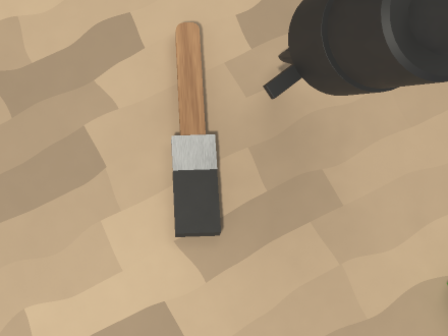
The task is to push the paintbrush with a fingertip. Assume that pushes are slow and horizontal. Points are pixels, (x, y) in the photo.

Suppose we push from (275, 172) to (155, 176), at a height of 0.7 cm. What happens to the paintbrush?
It slides, and turns clockwise by about 30° (seen from above).
